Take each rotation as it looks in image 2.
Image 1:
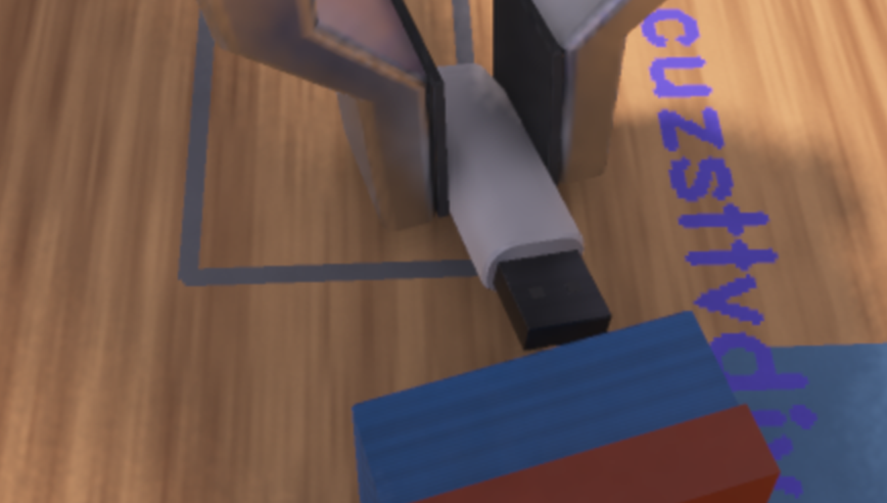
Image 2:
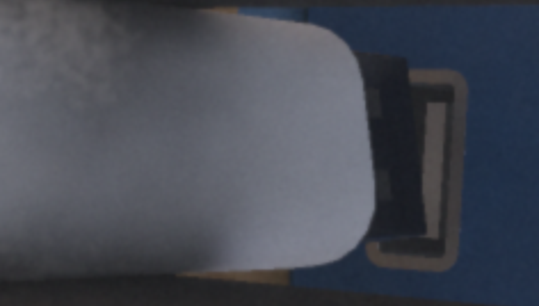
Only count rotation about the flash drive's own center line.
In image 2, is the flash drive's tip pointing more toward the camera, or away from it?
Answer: Away

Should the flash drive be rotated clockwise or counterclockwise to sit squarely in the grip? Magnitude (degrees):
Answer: 10° clockwise

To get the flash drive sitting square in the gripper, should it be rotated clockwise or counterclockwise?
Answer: Clockwise
